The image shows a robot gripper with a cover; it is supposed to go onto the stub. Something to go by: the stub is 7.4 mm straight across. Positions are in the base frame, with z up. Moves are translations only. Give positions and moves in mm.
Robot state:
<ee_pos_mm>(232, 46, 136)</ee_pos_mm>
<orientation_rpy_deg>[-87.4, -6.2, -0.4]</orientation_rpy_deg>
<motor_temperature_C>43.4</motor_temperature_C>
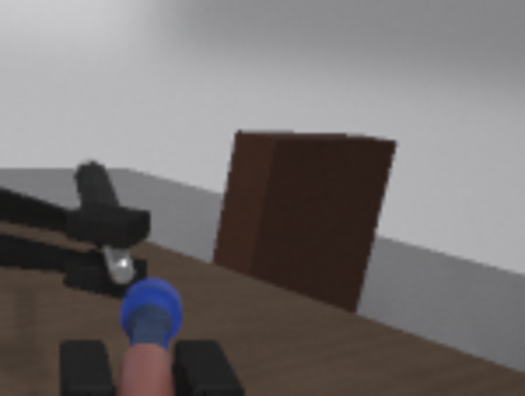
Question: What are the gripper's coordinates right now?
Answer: (232, 46, 136)
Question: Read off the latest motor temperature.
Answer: 43.4 C
